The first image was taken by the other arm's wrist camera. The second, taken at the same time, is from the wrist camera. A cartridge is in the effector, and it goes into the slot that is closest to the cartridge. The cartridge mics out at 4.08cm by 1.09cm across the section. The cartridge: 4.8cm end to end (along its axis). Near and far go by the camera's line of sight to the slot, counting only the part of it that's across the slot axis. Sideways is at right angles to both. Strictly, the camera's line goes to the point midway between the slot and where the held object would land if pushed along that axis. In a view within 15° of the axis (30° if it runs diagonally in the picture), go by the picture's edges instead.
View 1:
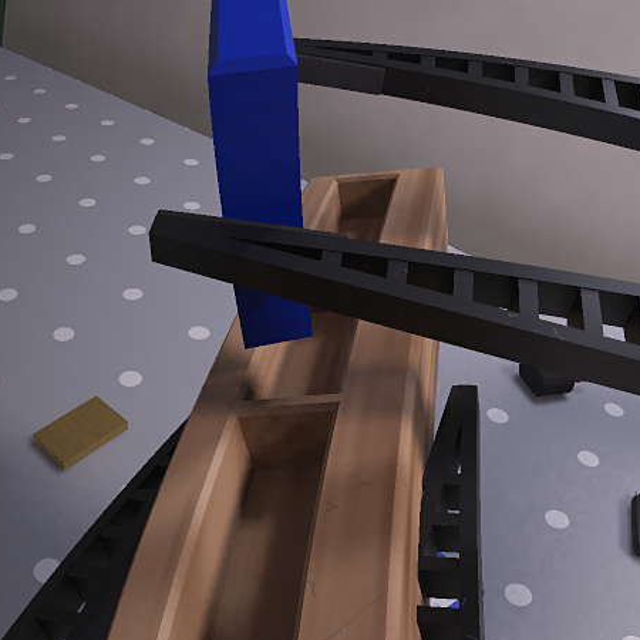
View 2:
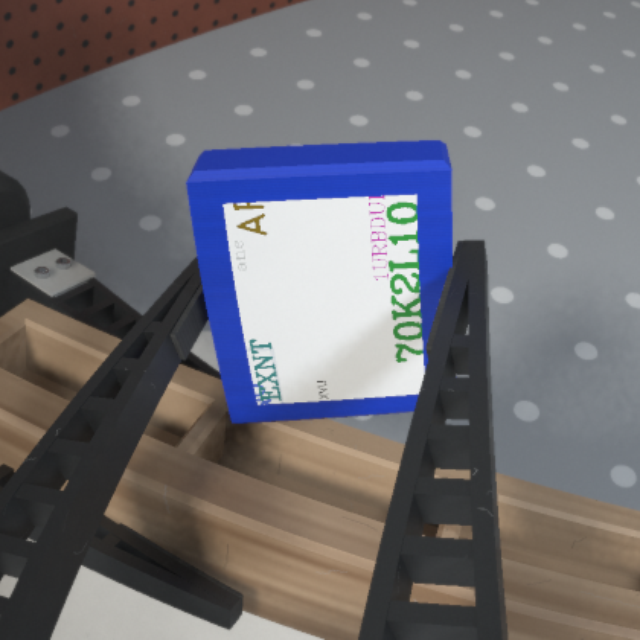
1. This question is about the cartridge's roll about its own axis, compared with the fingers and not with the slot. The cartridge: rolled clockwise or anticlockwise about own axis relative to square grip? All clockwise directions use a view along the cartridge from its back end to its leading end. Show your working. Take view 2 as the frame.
Across its leading end, its midline runs from [242, 408] to [447, 394]
Square in the fingers, that would run from [249, 389] to [446, 414]
So it's rolled about 17° anticlockwise
Final answer: Anticlockwise
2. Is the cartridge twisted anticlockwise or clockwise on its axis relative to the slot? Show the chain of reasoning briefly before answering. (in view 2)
Across its leading end, its midline runs from [242, 408] to [447, 394]
Matched to the slot, that would run from [249, 389] to [446, 414]
So it's rolled about 17° anticlockwise
Final answer: Anticlockwise
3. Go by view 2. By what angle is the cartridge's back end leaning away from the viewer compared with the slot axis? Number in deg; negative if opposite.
-6
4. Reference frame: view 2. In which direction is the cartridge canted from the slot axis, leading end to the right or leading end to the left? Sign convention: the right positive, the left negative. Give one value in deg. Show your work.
Leading end at [344, 402]
30 mm back along its center line: [326, 256]
If it were straight, that would be at [375, 254]
The difference has a component of 47.0 px to the left
At about 5.99 px/mm, that's 47.0 / 5.99 = 7.8 mm
Its back end leans asin(7.8 / 30) = 15° that way, so its leading end points to the right
Final answer: 15
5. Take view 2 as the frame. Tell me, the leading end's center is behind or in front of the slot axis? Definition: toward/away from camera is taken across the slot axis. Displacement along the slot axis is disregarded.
Behind
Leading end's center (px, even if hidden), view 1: [266, 264]
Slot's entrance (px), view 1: [313, 317]
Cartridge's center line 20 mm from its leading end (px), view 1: [256, 166]
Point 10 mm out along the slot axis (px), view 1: [303, 267]
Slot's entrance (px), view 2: [324, 469]
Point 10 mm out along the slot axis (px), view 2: [331, 425]
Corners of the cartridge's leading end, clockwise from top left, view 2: [244, 394], [445, 381], [450, 409], [240, 423]
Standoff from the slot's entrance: 11.1 mm
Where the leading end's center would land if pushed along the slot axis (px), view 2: [335, 450]
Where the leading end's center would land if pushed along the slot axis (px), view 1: [278, 320]
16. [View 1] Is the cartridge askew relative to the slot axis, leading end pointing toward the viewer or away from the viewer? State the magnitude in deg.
Away, 16 degrees
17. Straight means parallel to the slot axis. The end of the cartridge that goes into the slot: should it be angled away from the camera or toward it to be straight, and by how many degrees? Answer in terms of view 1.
Toward the camera, 16°
